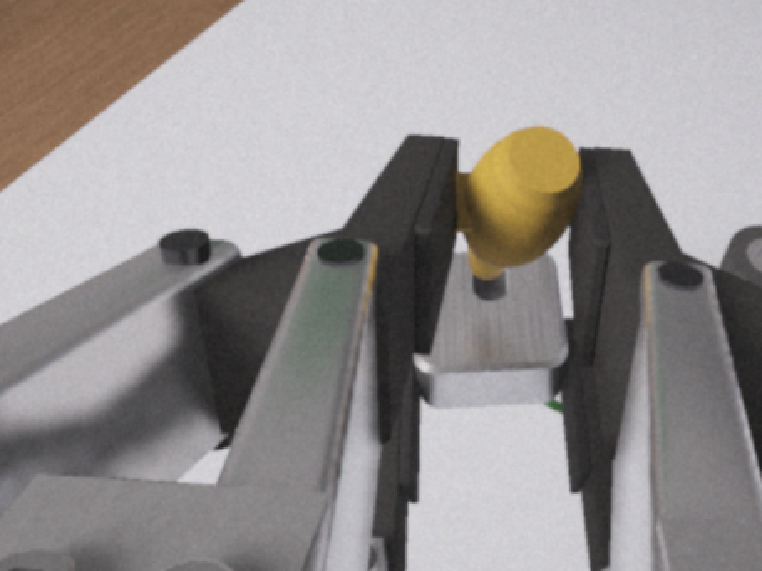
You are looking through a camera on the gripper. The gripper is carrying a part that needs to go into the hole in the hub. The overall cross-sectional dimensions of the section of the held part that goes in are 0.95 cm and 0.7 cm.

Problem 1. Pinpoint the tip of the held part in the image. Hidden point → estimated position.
(485, 256)
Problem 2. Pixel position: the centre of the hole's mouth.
(490, 280)
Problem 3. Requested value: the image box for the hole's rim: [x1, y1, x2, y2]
[472, 261, 508, 300]
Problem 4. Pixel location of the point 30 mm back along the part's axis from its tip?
(527, 186)
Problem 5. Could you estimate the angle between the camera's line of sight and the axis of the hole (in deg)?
36°
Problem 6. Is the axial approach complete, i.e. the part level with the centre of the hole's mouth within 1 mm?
no
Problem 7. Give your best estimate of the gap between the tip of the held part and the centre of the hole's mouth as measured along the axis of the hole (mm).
15 mm
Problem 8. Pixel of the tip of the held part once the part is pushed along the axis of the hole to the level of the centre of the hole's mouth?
(486, 302)
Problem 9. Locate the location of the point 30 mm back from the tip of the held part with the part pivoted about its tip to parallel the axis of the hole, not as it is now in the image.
(484, 136)
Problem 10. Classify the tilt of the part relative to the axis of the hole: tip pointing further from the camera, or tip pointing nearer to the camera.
further
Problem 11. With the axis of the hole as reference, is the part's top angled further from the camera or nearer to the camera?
nearer
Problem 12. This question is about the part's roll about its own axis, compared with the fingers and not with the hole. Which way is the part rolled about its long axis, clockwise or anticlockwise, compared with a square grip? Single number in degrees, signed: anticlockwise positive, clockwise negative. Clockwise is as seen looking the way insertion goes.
+9
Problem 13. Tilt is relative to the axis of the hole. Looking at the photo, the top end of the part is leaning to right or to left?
right
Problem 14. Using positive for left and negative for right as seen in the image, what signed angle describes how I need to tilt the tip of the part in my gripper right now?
-12°
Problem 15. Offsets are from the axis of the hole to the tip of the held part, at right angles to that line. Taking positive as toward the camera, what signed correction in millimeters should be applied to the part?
-5 mm
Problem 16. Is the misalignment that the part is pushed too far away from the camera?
No
